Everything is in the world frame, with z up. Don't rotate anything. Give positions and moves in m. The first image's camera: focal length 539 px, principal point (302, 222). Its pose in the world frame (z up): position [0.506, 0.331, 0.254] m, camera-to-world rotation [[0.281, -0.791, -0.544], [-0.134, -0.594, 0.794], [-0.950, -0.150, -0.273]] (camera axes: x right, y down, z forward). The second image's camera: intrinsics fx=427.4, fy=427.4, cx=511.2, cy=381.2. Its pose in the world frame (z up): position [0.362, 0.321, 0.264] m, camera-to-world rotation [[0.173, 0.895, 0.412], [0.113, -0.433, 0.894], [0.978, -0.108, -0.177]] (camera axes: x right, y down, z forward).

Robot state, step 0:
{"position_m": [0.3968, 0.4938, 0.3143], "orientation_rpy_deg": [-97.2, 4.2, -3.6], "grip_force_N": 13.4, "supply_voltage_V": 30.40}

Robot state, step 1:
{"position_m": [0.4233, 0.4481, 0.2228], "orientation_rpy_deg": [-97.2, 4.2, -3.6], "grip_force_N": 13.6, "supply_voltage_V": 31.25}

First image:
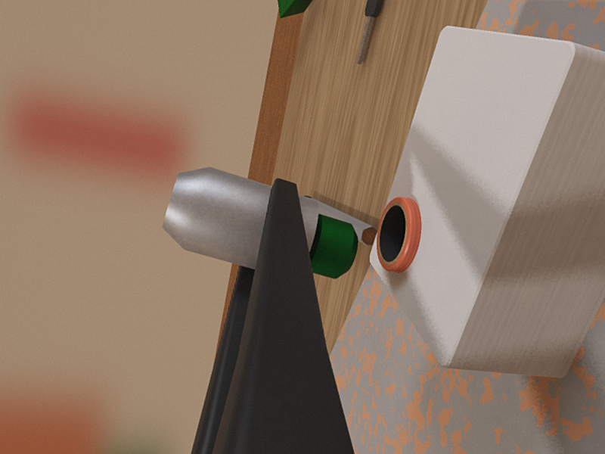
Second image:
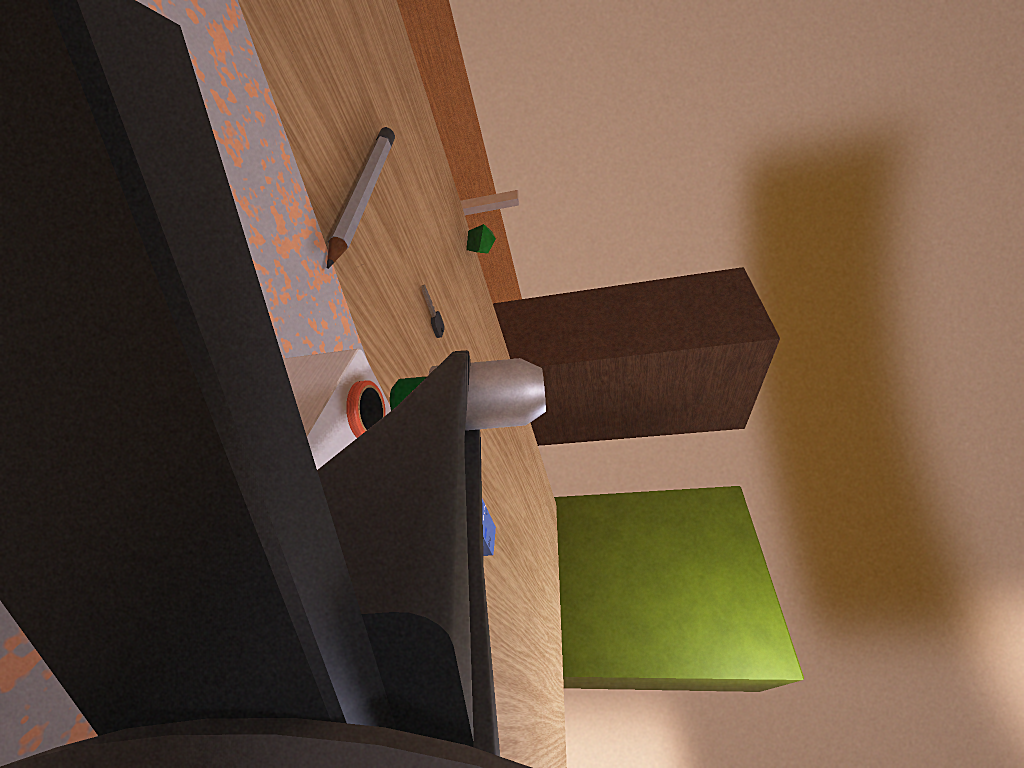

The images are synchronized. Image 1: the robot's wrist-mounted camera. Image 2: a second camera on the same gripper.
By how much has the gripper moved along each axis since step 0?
[0.0265, -0.0457, -0.0915]
